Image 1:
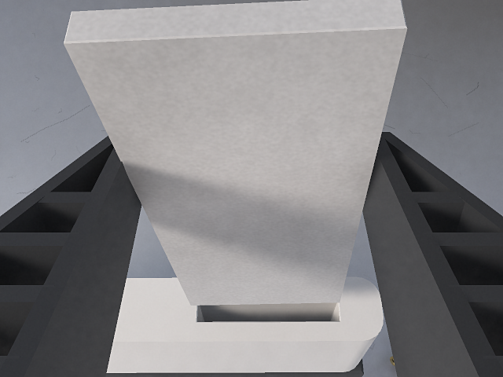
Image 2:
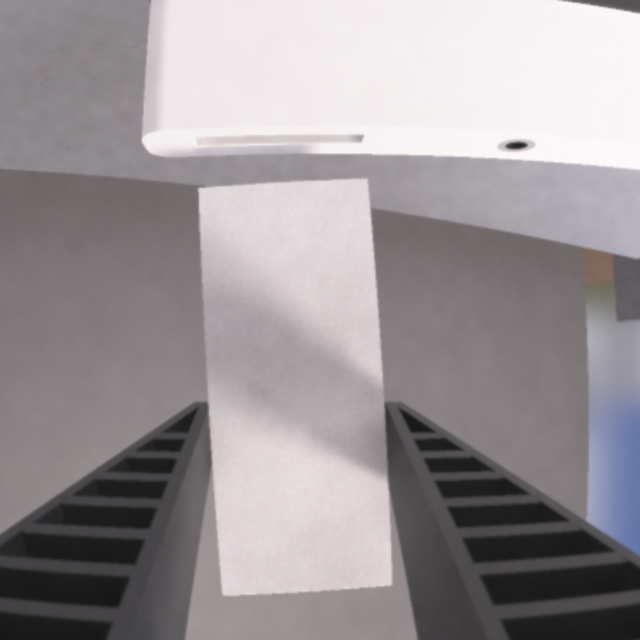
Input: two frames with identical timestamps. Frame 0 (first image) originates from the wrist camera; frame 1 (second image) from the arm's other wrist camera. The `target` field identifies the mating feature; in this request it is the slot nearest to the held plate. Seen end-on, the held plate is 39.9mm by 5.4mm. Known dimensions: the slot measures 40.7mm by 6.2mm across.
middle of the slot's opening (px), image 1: (268, 310)
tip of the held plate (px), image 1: (264, 294)
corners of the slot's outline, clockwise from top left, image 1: (198, 300), (338, 299), (339, 320), (197, 321)
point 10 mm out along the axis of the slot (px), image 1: (268, 299)
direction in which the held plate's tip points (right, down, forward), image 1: [0.06, 0.51, 0.86]
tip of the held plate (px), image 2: (283, 185)
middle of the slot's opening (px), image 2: (277, 139)
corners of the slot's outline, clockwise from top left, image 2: (192, 137), (363, 135), (360, 144), (196, 146)
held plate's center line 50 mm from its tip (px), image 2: (295, 395)
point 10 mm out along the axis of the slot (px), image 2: (278, 178)
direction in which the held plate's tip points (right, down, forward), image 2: [-0.06, -1.00, 0.03]
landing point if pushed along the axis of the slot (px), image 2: (282, 140)
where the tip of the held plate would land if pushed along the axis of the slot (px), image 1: (264, 308)
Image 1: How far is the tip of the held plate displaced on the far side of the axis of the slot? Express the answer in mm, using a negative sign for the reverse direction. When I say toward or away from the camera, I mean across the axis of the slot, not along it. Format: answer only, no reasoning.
1
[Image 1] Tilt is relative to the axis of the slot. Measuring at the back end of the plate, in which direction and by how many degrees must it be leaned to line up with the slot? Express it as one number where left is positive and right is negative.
-3°
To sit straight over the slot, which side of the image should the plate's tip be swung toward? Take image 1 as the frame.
Left
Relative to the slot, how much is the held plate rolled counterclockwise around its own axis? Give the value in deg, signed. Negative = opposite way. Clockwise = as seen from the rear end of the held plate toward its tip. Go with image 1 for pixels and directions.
0
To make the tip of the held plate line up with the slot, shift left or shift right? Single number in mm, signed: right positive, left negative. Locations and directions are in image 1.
1
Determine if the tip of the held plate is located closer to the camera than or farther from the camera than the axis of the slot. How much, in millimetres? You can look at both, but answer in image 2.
farther, 1 mm
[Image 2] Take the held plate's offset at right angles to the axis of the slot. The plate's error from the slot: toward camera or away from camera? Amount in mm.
Away from camera, 1 mm.
